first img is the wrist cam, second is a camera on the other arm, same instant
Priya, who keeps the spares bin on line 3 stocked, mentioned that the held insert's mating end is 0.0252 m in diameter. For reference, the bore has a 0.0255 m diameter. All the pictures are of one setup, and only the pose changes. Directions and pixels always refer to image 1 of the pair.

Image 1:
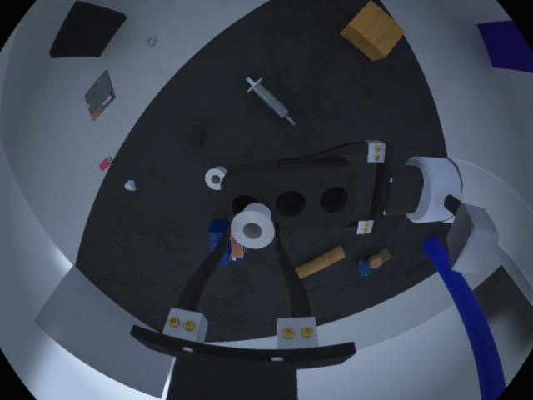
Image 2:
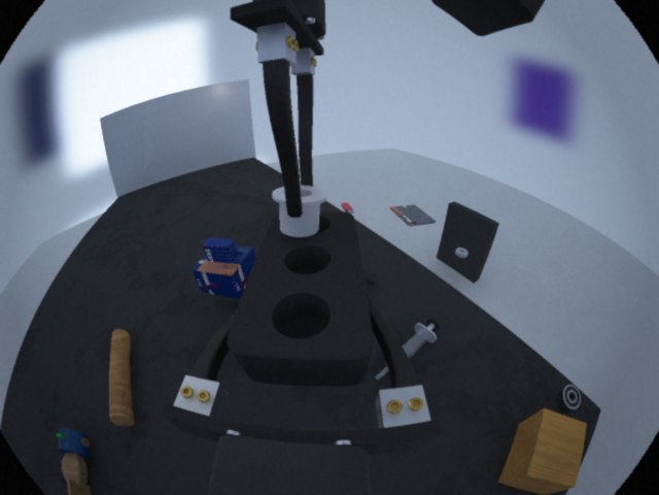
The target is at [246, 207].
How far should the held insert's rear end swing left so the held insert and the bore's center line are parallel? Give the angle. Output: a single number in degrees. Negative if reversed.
-5.9
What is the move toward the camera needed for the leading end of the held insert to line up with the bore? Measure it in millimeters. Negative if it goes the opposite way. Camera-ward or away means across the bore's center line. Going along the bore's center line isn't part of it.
5
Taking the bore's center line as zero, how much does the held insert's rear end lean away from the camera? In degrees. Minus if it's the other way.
-3.9
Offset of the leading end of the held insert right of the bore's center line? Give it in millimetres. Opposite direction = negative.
11
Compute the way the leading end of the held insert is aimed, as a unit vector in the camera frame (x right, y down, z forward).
[0.11, -0.41, 0.91]

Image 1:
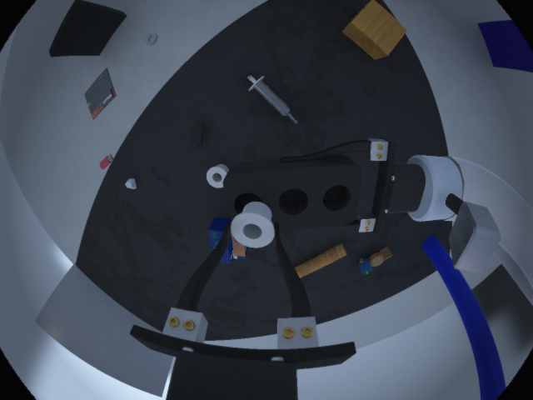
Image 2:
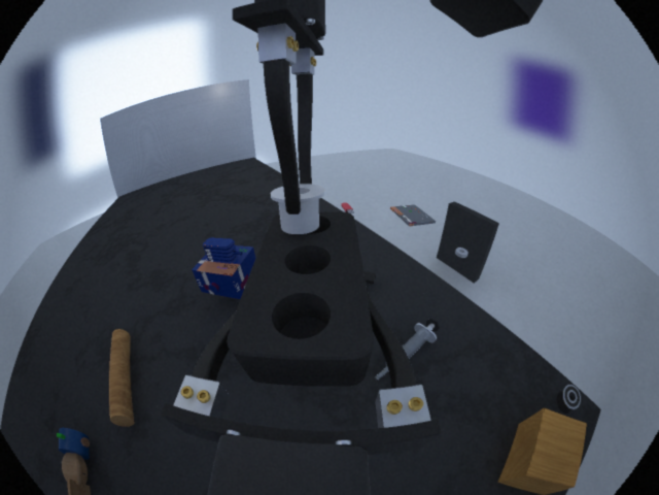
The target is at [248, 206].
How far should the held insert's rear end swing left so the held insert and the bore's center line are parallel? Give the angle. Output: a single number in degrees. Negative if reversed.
-5.2
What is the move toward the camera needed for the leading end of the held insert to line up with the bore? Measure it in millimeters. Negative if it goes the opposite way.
5
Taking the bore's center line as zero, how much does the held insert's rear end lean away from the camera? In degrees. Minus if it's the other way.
1.0
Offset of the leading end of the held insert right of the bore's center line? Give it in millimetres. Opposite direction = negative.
8
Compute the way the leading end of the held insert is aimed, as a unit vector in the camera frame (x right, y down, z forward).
[0.12, -0.49, 0.86]

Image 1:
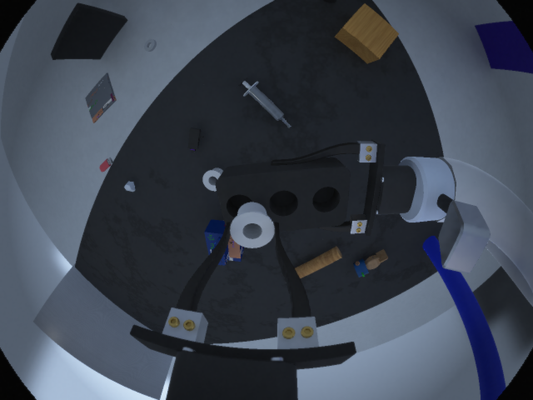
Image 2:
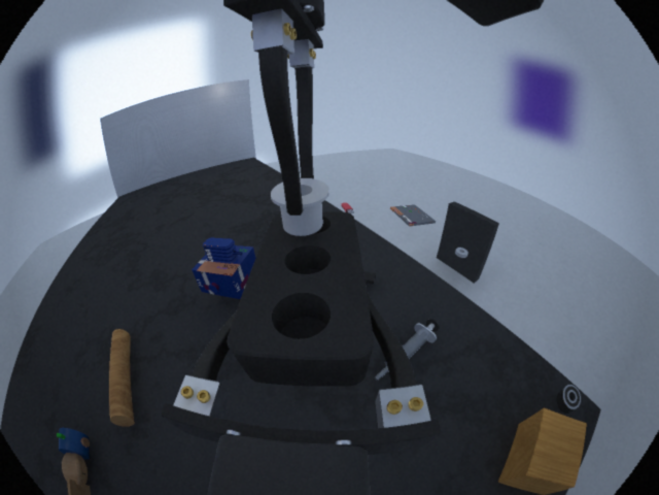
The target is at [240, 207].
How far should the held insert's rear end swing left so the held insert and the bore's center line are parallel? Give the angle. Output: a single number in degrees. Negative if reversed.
5.0
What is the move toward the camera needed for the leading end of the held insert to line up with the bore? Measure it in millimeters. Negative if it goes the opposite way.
1
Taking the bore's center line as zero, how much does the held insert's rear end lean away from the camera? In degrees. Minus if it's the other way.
-2.6
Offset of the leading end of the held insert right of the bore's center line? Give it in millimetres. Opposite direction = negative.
11
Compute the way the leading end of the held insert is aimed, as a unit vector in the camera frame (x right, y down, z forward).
[-0.07, -0.45, 0.89]

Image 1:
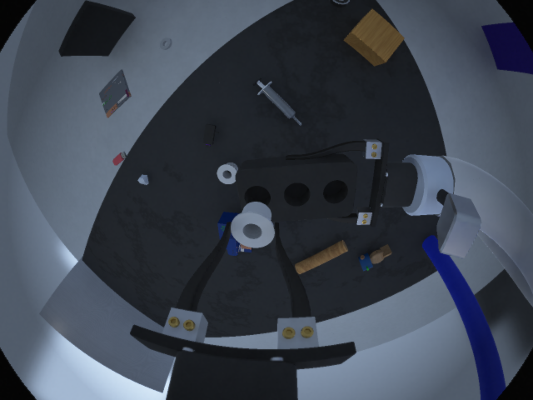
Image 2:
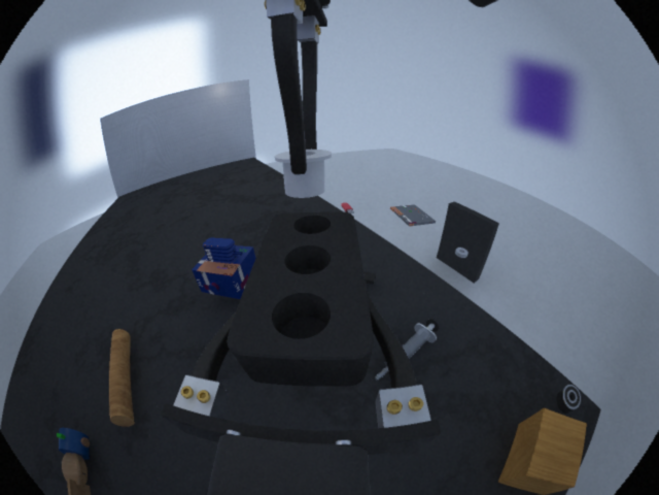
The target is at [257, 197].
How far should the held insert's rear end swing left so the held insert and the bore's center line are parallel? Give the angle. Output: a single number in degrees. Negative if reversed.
-2.8
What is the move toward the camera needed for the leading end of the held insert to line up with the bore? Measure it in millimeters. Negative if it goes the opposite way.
2
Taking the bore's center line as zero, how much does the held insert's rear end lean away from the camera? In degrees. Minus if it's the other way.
0.6
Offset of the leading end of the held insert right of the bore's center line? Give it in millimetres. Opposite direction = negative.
2
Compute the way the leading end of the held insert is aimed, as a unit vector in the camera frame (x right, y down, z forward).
[0.11, -0.49, 0.87]

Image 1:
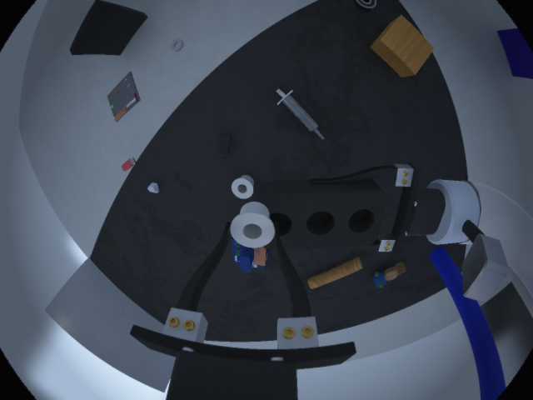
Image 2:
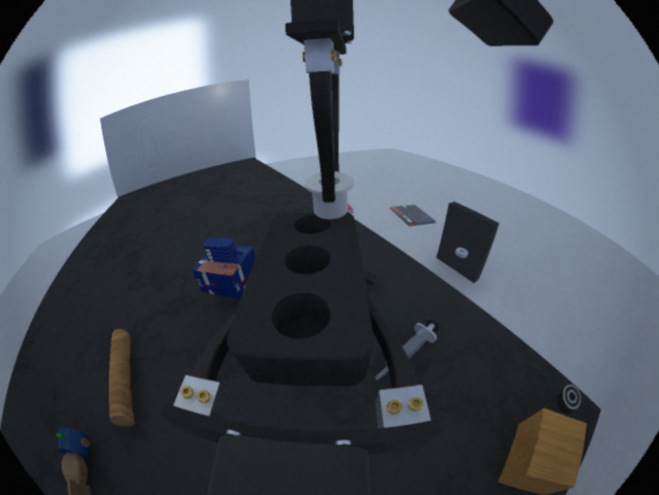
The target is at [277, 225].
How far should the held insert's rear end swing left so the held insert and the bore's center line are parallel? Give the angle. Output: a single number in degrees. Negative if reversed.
5.6
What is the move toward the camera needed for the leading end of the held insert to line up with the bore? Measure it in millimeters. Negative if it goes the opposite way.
-7
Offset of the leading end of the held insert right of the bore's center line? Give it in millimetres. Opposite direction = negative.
-22
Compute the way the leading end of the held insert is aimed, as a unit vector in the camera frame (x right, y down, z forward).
[0.02, -0.49, 0.87]
